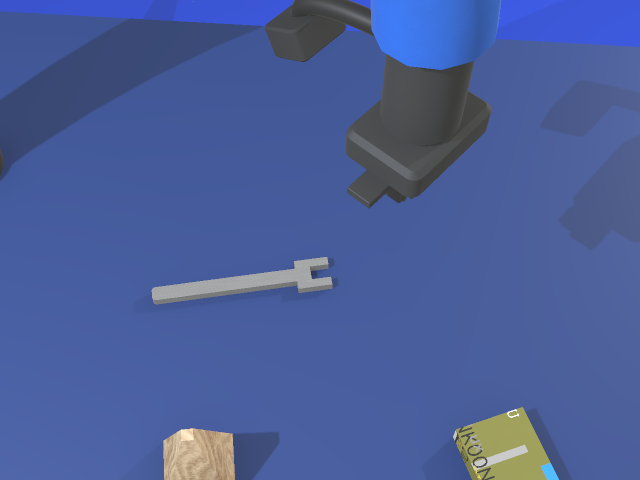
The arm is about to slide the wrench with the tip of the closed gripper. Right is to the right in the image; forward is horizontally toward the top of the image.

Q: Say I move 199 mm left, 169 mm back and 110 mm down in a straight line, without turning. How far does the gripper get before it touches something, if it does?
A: All the way
